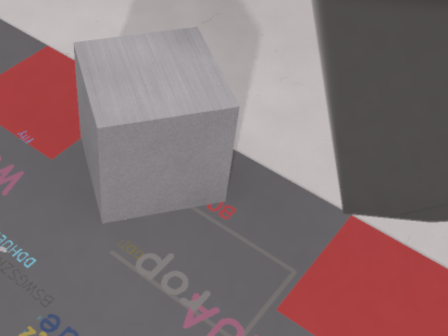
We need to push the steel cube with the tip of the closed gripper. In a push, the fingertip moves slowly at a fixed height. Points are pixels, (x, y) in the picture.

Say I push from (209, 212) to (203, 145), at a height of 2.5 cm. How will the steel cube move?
It slides, and turns counterclockwise by about 20° (seen from above).
